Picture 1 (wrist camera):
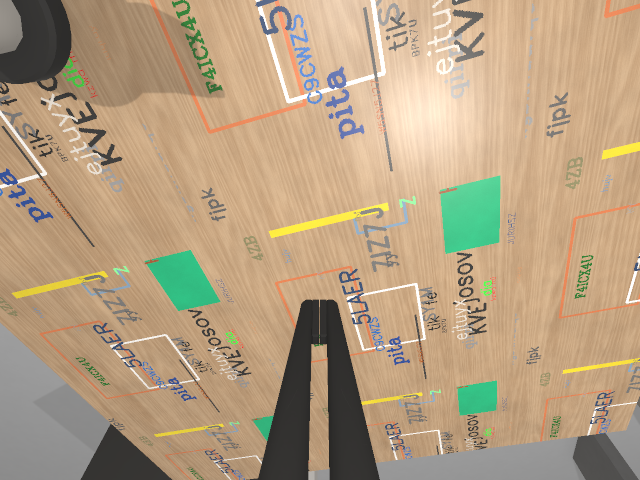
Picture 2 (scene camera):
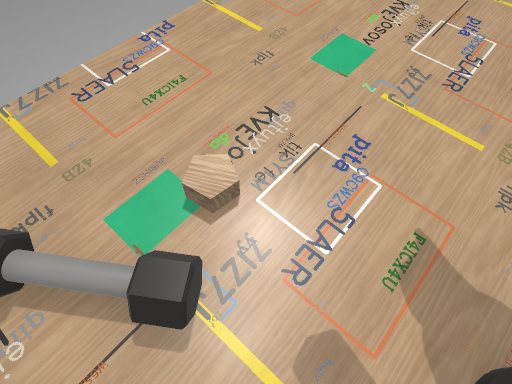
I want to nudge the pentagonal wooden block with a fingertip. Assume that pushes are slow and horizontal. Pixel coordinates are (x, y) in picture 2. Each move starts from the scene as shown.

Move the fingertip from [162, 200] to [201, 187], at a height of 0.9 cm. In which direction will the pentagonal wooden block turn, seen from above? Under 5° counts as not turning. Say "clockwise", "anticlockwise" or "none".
none

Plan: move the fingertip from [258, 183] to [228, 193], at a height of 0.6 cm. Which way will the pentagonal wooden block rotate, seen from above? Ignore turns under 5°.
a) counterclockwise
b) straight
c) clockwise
c

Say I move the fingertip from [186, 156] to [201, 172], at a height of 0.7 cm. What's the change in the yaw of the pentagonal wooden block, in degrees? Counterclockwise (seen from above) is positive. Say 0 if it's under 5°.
0

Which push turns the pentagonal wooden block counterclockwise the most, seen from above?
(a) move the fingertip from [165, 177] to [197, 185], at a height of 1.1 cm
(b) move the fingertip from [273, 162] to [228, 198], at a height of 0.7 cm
(a)

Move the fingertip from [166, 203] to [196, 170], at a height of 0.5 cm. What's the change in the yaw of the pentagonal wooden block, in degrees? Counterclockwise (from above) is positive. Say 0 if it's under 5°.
-41

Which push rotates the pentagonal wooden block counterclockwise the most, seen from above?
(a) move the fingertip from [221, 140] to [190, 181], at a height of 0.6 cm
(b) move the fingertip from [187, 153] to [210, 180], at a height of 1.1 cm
(a)
